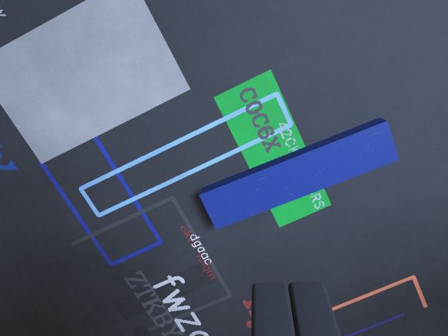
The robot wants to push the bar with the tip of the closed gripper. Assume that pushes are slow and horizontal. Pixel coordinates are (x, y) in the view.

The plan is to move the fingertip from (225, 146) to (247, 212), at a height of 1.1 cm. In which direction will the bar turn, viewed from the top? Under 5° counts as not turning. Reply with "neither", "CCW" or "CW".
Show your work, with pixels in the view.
In the view, it goes mostly down.
The center of mass is at (296, 174).
The push's line passes left of the center of mass.
Pushing down, left of the center of mass, turns it counterclockwise.
Answer: CCW
